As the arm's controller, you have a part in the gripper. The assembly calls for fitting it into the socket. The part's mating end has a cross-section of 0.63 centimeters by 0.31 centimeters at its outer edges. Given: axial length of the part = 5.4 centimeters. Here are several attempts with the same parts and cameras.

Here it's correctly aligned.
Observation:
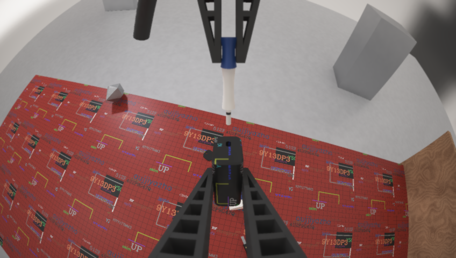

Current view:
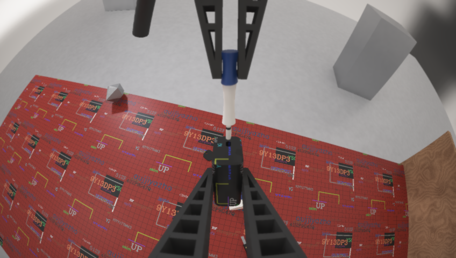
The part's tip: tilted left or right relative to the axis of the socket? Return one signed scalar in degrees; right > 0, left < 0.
-1

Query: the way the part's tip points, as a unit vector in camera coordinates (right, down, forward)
[-0.01, 0.86, 0.51]

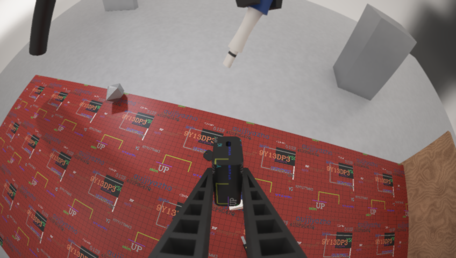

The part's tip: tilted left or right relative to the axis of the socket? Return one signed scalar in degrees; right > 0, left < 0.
-26

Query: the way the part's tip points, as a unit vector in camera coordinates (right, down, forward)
[-0.44, 0.74, 0.51]

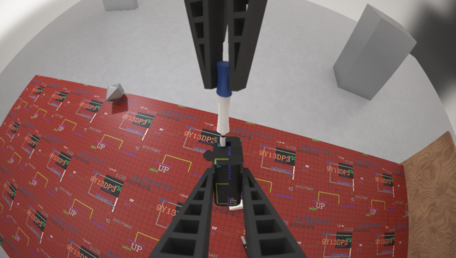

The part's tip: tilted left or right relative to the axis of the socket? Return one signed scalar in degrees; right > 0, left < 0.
-2

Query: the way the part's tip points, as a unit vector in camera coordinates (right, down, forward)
[-0.04, 0.86, 0.51]

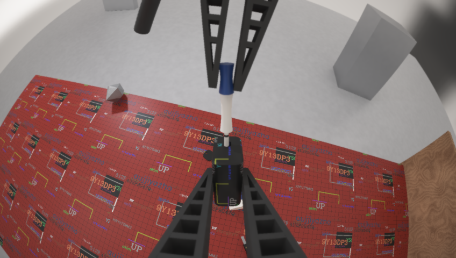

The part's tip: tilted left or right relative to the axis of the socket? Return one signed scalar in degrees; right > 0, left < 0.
0

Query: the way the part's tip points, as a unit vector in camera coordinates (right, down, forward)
[0.00, 0.90, 0.43]

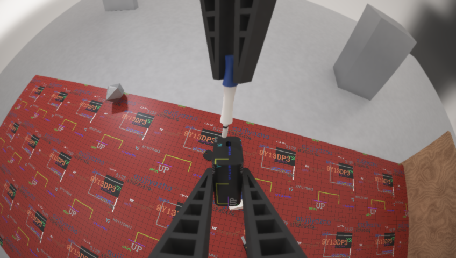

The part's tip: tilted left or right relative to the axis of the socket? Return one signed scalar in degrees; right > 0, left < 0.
-6

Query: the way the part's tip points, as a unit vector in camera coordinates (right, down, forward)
[-0.10, 0.88, 0.47]

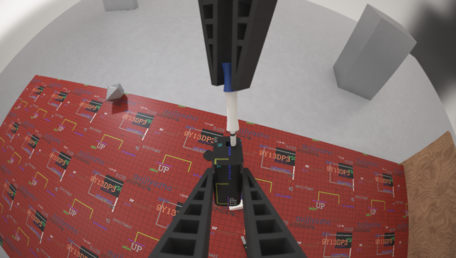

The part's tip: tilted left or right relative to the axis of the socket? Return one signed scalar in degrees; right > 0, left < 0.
3

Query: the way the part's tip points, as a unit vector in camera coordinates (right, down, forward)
[0.05, 0.94, 0.33]

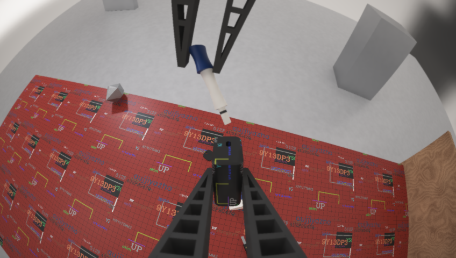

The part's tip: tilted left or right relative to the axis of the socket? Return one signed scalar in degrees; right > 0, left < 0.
22

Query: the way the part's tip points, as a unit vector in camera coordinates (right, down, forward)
[0.38, 0.92, 0.09]
